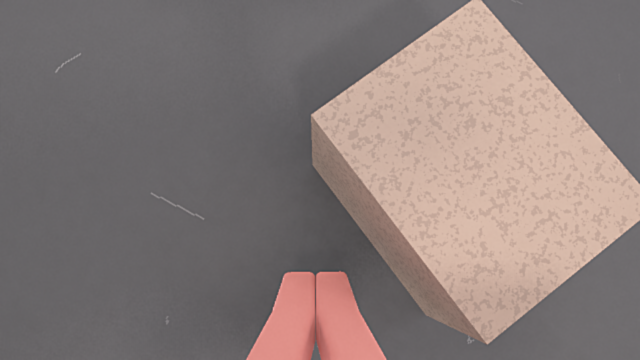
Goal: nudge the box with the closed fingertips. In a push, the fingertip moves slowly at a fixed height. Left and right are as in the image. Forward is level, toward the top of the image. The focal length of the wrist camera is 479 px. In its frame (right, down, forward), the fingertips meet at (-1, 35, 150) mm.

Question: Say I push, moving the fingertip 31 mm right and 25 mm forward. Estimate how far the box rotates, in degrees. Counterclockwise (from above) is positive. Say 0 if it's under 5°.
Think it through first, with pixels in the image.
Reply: The push goes from (315, 290) to (411, 211).
In the image, it goes mostly right.
The center of mass is at (447, 180).
The push's line passes through the center of mass.
Pushing right, through the center of mass, slides it with almost no turn.
Answer: 0
